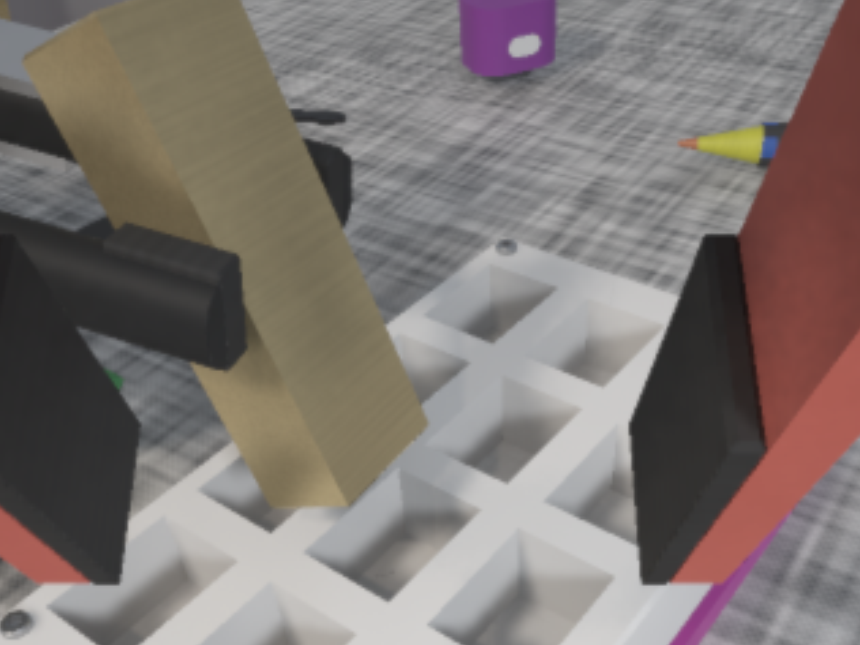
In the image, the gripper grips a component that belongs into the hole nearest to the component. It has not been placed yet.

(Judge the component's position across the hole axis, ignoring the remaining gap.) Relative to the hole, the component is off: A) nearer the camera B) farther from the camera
B
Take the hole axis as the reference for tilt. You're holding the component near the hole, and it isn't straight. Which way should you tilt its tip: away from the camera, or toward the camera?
away
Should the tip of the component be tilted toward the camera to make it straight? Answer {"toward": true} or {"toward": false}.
{"toward": false}
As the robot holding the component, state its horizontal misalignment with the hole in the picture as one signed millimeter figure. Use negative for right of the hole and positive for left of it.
+5.7 mm
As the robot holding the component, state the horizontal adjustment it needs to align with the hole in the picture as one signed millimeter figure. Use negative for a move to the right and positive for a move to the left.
-5.7 mm
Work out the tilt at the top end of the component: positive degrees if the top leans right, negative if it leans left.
-15.9°
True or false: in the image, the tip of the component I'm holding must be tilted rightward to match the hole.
False
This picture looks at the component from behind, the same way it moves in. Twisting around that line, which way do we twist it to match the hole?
Clockwise.
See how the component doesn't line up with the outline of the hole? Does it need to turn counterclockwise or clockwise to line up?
clockwise
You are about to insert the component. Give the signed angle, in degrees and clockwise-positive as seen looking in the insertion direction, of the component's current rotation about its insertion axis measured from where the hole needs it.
-8.4°
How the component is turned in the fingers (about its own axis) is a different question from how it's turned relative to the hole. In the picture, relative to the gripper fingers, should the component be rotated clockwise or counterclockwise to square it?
It should be rotated counterclockwise.
